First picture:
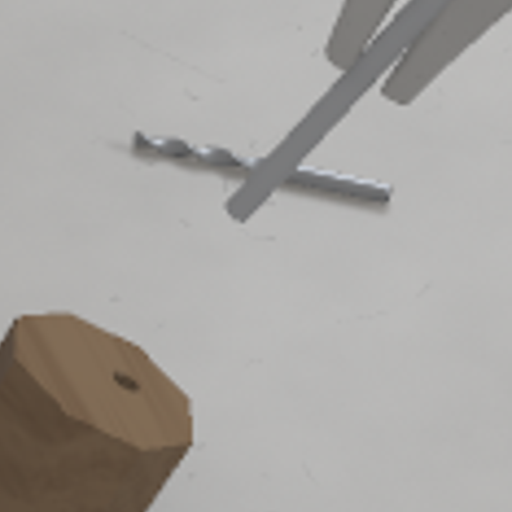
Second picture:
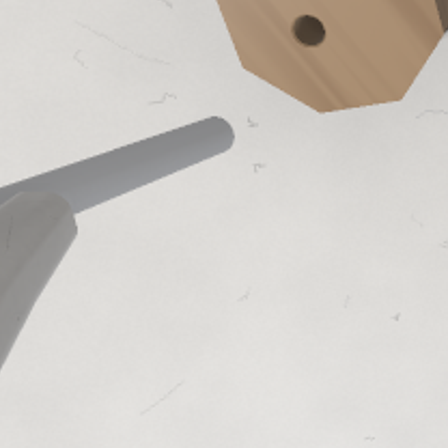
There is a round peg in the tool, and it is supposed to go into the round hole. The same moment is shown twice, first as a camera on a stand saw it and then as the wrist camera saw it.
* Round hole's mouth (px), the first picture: (126, 381)
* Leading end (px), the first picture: (235, 212)
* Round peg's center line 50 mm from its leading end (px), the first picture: (402, 30)
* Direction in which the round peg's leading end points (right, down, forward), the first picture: [-0.49, 0.50, 0.71]
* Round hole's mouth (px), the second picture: (308, 31)
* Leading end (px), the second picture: (218, 134)
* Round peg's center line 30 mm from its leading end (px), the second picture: (62, 192)
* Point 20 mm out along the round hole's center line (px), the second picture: (268, 72)
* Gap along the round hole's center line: 40.2 mm
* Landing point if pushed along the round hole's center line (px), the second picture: (309, 37)
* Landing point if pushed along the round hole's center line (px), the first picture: (127, 378)
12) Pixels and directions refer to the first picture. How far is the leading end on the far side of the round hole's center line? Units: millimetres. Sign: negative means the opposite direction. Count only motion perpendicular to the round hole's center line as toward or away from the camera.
1.2
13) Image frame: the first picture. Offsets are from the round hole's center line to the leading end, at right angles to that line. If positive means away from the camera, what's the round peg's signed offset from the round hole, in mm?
+1.2 mm
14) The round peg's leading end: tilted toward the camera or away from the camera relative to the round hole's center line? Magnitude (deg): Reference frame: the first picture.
Away, 13°
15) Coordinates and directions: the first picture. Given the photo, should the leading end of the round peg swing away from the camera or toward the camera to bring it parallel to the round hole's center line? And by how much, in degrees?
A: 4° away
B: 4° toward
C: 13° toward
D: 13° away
C
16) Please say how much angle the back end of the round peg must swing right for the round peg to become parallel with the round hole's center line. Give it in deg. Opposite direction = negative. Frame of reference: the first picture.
-8
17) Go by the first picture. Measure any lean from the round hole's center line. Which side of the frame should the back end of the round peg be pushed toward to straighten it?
Left
